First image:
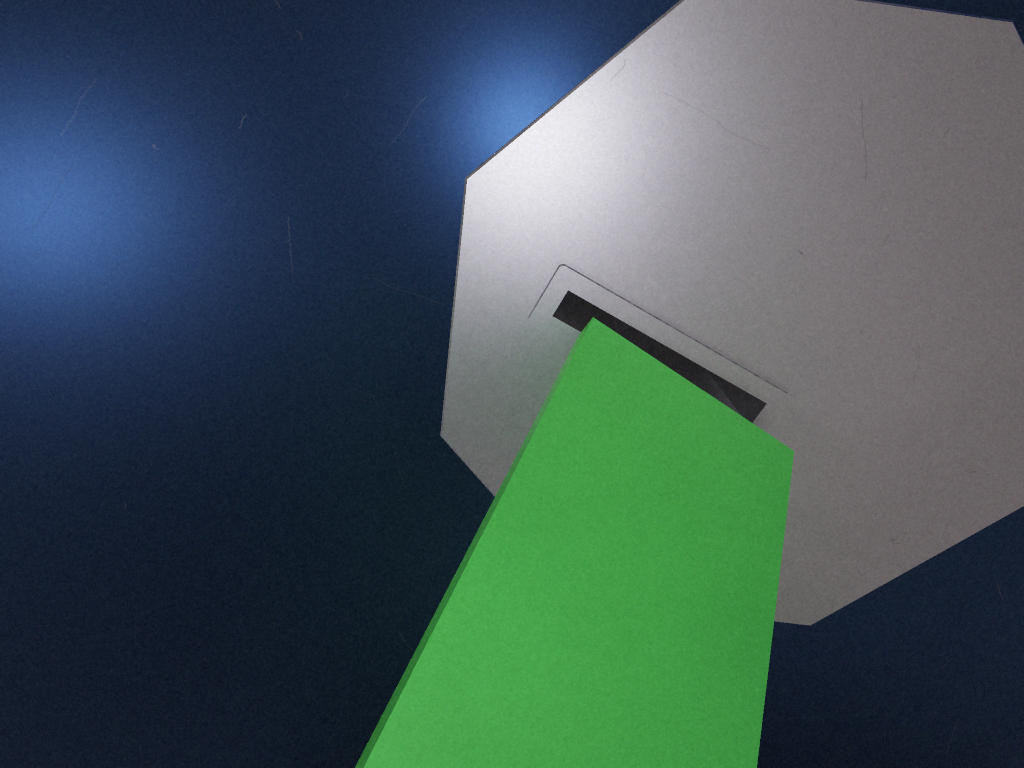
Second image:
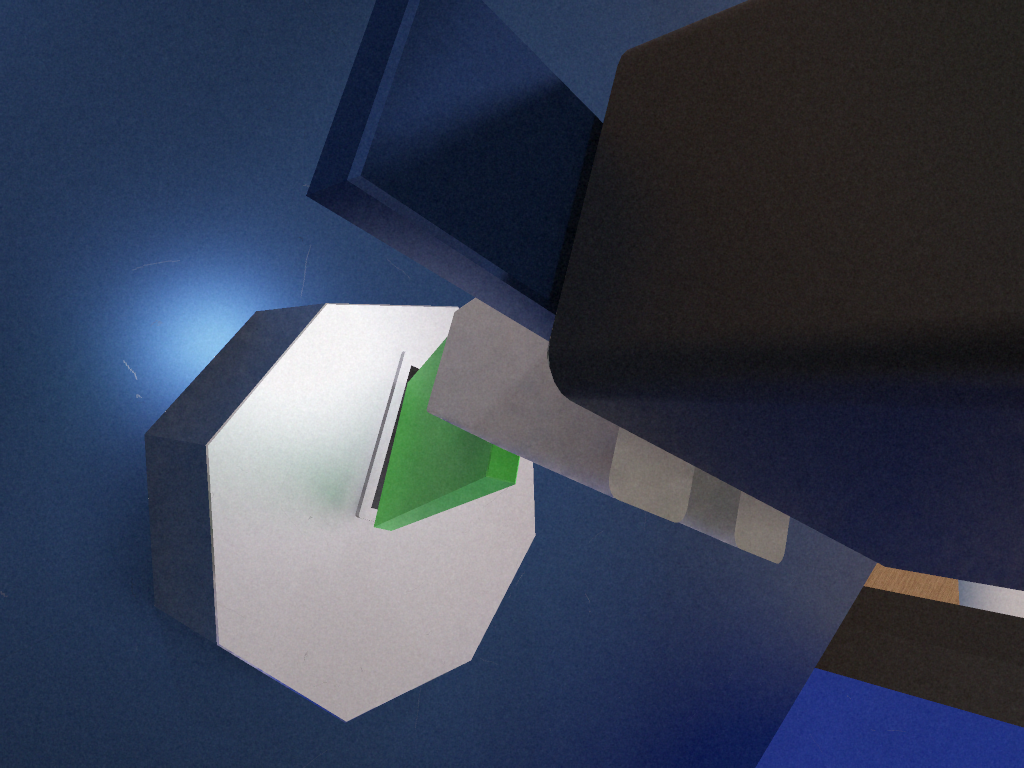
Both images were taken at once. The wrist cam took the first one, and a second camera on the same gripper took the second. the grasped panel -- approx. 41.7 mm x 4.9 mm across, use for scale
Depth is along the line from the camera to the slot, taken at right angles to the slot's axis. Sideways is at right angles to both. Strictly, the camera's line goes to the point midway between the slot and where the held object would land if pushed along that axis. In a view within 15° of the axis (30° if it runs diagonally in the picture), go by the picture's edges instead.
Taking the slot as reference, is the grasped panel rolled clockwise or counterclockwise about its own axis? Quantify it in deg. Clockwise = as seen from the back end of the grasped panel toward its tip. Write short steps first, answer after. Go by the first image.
Across its tip, its midline runs from [586, 325] to [784, 457]
Matched to the slot, that would run from [585, 326] to [785, 456]
So it's rolled about 1° clockwise
Answer: clockwise, 1°

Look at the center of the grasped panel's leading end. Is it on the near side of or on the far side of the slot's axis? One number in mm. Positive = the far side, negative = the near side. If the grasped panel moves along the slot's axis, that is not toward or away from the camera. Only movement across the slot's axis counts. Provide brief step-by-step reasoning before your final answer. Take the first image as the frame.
The first image: tip at [686, 391], slot at [661, 360]
The second image: tip at [399, 454], slot at [398, 437]
Let g be the gap along the axis, d the offset away from the first image's camera, and s the offset to the right in the first image
s ≈ 0.8 mm
In the first image it looks 6.7 mm out along the axis: 0.37 g + 0.93 d - 0.01 s = 6.7
In the second image it looks 0.9 mm out along the axis: 0.62 g - 0.48 d + 0.62 s = 0.9
Solving: g = 4.8 mm, d = 5.3 mm
Answer: 5.3

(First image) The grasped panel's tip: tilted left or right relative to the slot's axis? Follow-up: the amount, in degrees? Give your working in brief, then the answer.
Tip at [686, 391]
50 mm back along its center line: [608, 649]
If it were straight, that would be at [791, 562]
The difference has a component of 210.8 px left
At about 8.72 px/mm, that's 210.8 / 8.72 = 24.2 mm
Its back end leans asin(24.2 / 50) = 29° that way, so its tip points right
Answer: right, 29°

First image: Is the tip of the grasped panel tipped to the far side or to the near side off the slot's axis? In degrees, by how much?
near side, 6°
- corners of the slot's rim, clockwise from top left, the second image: [411, 365], [424, 371], [385, 511], [371, 507]
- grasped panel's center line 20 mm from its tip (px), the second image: [417, 440]
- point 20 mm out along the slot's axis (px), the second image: [445, 442]
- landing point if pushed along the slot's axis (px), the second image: [389, 453]
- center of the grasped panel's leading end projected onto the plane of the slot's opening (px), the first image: [680, 382]

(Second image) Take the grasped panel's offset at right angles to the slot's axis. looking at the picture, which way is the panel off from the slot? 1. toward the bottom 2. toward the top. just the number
1

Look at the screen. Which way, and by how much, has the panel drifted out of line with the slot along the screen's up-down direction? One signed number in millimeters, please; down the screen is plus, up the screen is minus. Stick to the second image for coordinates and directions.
+4.8 mm

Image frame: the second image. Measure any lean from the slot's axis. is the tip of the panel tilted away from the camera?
yes
